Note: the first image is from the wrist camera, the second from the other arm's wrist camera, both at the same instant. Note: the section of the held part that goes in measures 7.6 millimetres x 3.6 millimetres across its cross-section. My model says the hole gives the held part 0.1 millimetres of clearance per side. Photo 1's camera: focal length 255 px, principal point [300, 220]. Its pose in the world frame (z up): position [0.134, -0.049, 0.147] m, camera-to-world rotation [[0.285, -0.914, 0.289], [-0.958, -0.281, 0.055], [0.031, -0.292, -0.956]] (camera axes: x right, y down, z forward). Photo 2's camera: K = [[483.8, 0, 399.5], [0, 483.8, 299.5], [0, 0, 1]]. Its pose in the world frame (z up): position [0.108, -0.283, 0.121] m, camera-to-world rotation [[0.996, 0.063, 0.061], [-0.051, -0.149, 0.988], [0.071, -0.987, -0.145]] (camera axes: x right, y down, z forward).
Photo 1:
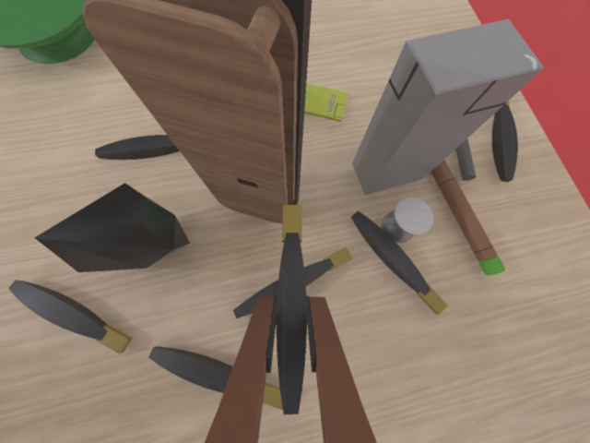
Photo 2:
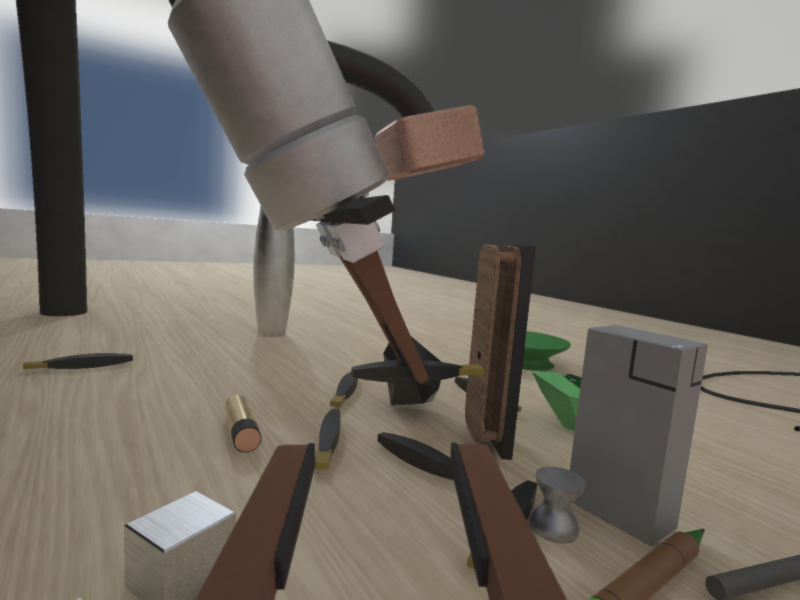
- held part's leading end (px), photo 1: [292, 206]
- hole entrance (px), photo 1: [247, 183]
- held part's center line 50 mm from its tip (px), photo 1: [291, 343]
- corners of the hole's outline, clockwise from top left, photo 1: [237, 178], [256, 183], [257, 188], [239, 182]
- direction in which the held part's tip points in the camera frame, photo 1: [0.00, -0.95, 0.31]
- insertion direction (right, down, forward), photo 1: [0.29, -0.91, 0.29]
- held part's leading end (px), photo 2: [480, 369]
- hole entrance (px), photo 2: [479, 355]
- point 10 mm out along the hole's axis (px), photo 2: [461, 354]
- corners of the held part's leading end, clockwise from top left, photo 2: [477, 364], [484, 368], [483, 375], [476, 370]
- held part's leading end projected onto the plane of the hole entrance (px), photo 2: [486, 369]
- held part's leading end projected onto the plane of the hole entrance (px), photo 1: [294, 199]
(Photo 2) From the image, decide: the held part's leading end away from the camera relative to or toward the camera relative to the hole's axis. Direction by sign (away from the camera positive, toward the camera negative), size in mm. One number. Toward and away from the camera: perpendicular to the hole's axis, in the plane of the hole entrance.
-18.2
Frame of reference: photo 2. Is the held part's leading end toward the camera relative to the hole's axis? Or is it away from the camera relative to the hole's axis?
toward
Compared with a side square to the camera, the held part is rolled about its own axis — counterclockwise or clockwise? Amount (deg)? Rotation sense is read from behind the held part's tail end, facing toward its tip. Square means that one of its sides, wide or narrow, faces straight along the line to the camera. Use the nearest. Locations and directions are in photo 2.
Can't tell exactly from this view: somewhere between 42 degrees clockwise and 9 degrees clockwise. A closer look or another angle would help.
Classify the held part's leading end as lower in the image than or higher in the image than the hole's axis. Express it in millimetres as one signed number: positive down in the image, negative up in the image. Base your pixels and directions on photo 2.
7.6
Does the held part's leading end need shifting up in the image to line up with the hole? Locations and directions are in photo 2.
yes
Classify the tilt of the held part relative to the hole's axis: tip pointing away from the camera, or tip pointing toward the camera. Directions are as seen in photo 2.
away
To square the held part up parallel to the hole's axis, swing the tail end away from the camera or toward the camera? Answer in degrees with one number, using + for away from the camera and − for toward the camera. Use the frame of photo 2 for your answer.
16
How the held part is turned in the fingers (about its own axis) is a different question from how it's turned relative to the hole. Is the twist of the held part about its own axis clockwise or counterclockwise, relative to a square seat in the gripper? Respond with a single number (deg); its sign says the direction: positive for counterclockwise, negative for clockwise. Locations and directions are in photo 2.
0
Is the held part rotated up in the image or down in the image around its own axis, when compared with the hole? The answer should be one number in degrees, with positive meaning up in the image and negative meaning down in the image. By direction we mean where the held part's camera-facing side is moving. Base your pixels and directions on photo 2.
0
